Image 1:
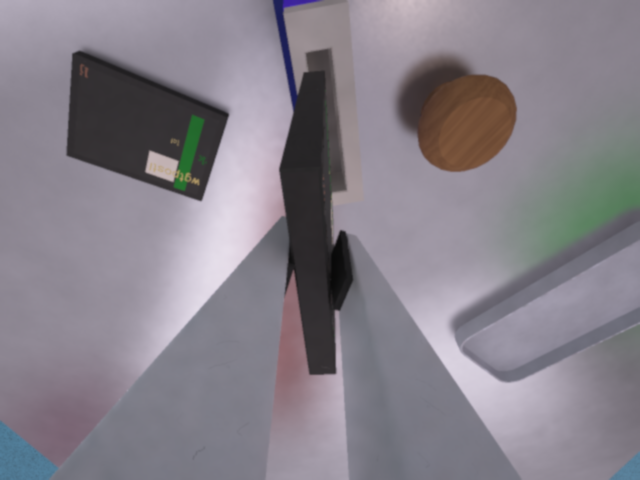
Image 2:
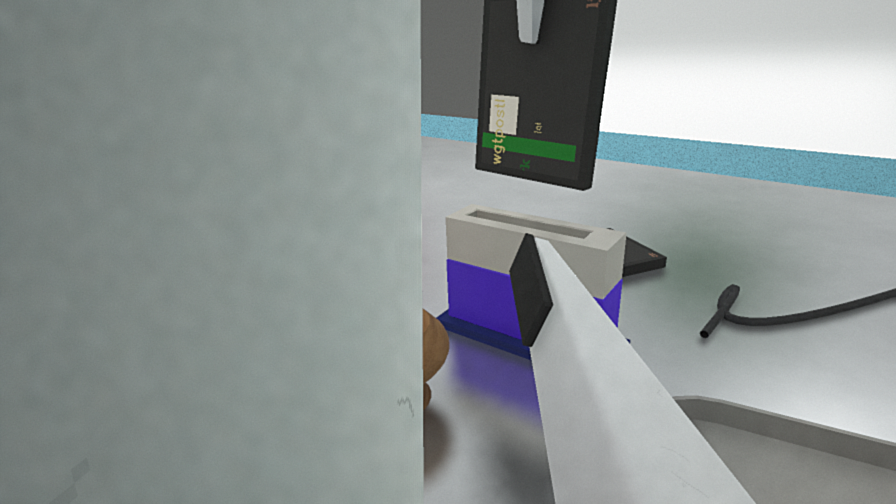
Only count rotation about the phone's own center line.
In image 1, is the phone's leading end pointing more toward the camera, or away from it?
away

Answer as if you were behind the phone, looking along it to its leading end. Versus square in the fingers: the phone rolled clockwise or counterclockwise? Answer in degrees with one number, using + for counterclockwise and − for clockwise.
21

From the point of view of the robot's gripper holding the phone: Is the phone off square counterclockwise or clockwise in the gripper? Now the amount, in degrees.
counterclockwise, 21°

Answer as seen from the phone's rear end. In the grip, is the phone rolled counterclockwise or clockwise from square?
counterclockwise

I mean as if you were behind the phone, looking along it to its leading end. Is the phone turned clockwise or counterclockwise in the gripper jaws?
counterclockwise
